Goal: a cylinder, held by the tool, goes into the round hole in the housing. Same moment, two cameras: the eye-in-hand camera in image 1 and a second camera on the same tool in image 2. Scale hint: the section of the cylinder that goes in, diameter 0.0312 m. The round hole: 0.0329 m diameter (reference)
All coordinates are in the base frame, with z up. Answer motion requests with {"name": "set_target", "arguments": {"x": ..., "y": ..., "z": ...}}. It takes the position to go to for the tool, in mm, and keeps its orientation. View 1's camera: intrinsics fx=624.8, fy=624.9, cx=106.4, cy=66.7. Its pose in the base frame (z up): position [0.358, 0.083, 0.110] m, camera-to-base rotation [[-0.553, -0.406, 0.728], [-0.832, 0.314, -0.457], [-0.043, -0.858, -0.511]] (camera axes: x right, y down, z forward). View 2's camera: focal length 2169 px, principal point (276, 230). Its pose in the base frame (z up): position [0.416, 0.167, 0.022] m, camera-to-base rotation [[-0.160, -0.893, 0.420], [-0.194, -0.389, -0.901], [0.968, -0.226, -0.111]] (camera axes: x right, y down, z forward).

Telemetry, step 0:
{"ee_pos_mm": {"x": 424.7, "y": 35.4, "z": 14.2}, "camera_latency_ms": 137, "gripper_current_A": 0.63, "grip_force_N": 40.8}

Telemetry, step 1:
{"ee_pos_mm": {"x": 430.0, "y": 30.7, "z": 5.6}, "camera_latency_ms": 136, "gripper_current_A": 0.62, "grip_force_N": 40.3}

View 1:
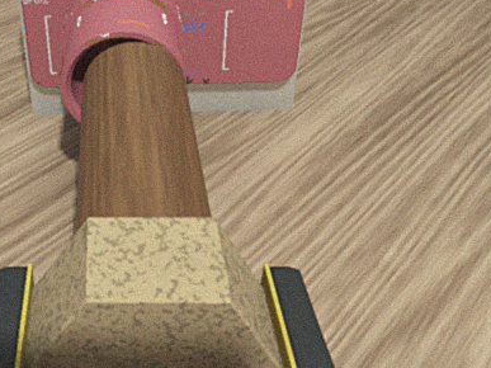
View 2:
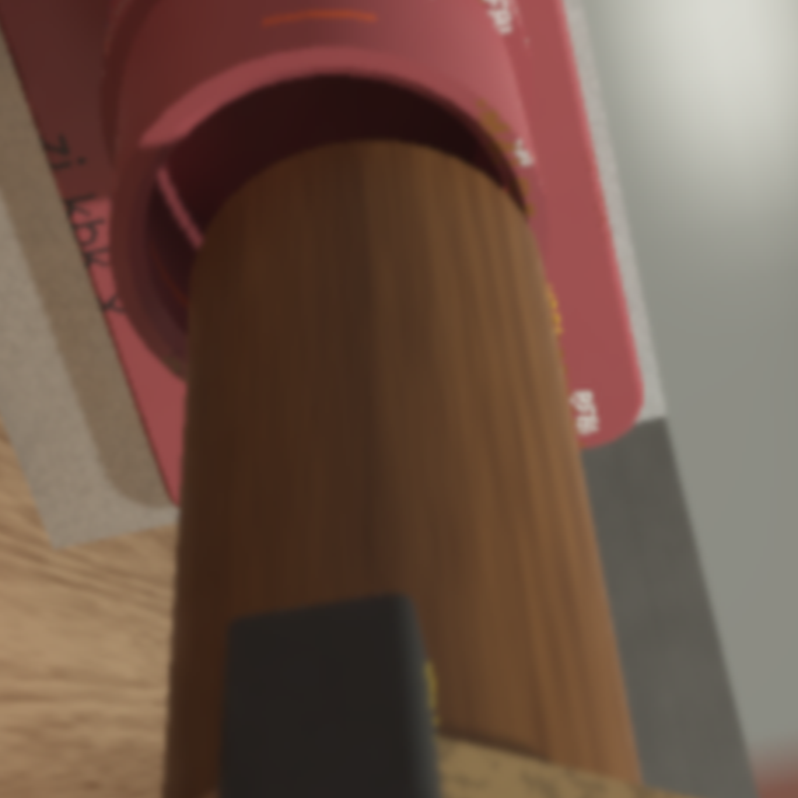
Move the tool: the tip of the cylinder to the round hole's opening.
{"name": "set_target", "arguments": {"x": 434.9, "y": 31.7, "z": 3.1}}
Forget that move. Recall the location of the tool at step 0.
{"x": 424.7, "y": 35.4, "z": 14.2}
